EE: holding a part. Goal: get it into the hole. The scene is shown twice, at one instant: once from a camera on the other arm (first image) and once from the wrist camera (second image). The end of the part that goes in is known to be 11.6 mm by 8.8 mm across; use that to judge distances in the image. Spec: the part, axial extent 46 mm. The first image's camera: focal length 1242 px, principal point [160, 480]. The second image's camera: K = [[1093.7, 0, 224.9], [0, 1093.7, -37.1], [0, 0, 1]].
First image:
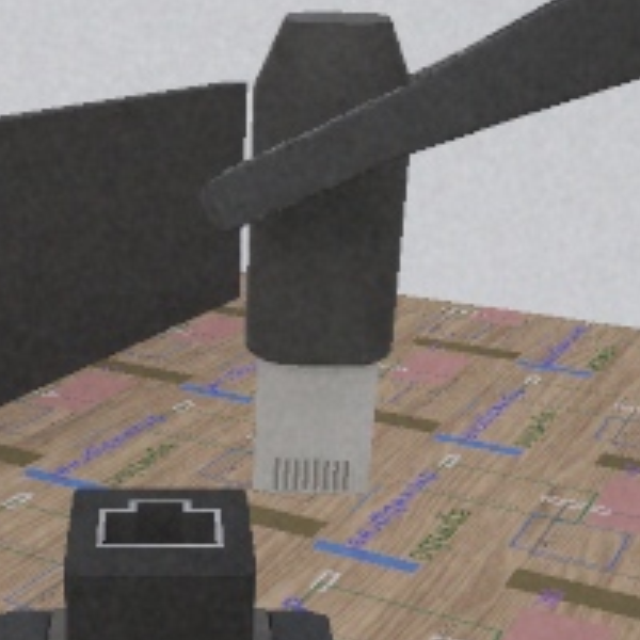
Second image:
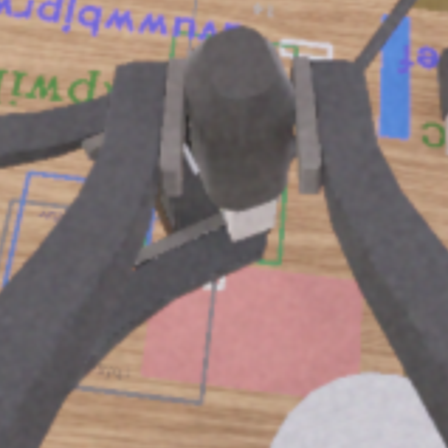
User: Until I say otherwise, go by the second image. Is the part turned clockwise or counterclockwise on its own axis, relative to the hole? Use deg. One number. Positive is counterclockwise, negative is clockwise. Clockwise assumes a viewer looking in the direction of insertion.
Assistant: -5

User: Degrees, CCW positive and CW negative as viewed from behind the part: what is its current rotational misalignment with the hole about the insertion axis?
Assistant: -5°

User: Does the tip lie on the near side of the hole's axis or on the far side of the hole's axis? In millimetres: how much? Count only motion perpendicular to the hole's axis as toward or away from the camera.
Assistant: near side, 14.6 mm

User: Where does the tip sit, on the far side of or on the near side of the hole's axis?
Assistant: near side

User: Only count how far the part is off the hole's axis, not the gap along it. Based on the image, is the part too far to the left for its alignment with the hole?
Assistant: No

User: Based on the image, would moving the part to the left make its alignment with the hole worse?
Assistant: No
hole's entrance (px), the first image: [160, 528]
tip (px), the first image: [309, 479]
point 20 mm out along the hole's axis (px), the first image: [160, 353]
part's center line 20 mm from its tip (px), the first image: [320, 296]
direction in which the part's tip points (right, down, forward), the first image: [0.00, 0.89, 0.46]
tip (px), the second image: [240, 199]
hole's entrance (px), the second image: [201, 129]
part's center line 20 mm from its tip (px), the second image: [239, 148]
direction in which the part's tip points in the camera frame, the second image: [0.01, 0.54, 0.84]
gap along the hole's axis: 6.0 mm
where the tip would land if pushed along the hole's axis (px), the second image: [240, 213]
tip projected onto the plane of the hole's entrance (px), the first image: [305, 529]

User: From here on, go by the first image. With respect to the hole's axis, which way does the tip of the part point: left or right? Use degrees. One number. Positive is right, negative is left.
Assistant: 0
